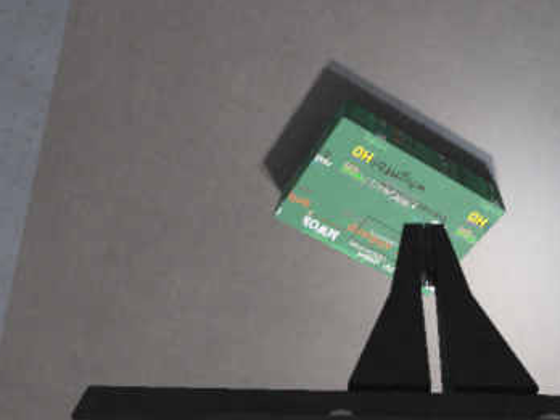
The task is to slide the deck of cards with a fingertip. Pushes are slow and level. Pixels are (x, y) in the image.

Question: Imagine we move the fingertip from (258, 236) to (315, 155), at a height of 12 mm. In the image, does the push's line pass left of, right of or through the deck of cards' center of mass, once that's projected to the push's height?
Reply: Left of it

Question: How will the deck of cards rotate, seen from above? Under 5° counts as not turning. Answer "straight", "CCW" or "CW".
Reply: CW
